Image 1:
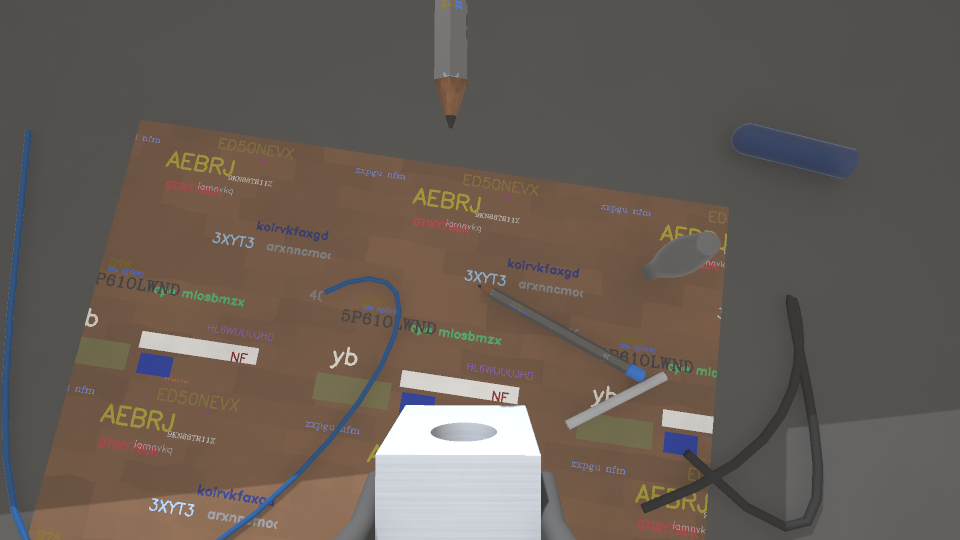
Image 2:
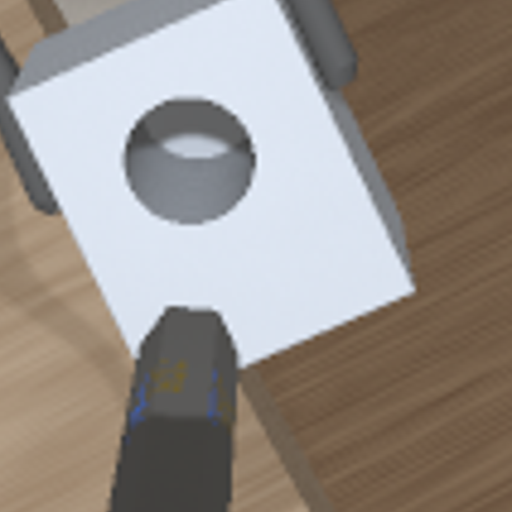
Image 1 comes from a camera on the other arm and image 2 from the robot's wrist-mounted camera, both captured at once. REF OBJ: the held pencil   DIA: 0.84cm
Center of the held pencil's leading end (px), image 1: x=450, y=127
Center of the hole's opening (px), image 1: x=463, y=431
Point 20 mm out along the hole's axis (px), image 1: x=464, y=342
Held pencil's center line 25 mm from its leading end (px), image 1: x=451, y=16
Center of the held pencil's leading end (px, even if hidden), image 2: x=193, y=315
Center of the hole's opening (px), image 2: x=189, y=161
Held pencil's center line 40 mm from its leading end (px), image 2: x=173, y=473
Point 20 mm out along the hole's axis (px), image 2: x=183, y=203
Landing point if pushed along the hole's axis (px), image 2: x=212, y=144
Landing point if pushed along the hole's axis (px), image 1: x=449, y=432
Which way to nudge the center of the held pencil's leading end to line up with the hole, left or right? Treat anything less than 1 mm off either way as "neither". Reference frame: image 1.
Right
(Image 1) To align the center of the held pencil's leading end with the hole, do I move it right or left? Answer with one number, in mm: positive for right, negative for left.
3.2
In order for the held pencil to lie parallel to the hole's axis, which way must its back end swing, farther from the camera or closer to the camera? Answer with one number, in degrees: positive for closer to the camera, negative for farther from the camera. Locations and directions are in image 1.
0
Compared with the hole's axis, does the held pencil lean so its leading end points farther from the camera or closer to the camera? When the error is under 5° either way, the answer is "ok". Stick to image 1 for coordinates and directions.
ok
